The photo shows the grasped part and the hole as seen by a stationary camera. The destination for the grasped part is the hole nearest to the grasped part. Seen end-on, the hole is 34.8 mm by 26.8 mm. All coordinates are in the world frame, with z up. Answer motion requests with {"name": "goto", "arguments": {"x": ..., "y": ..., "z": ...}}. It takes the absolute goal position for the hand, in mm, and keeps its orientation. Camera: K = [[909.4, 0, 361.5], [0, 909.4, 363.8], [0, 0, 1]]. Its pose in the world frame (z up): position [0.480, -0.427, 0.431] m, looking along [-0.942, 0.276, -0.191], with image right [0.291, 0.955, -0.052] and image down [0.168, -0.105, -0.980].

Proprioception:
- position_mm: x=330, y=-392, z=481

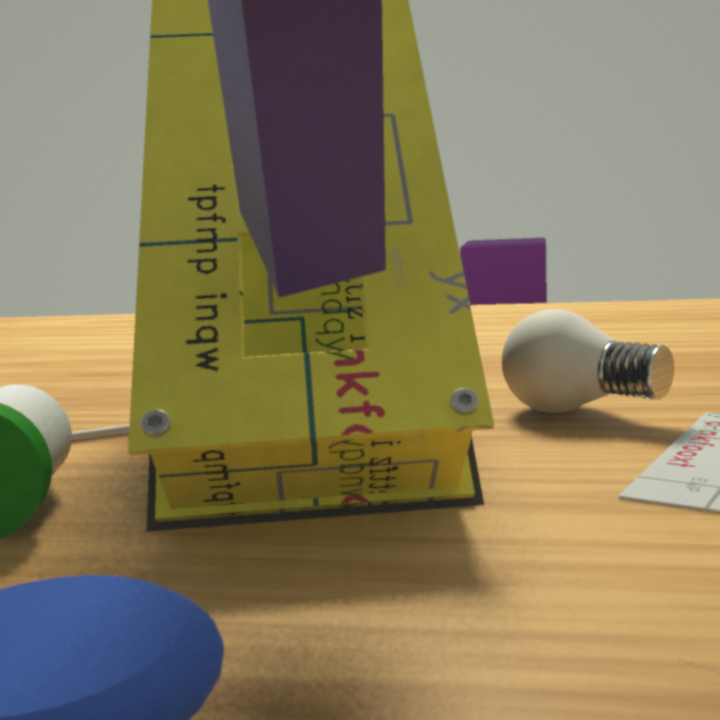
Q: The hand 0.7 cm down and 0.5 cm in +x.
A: {"name": "goto", "arguments": {"x": 335, "y": -392, "z": 474}}
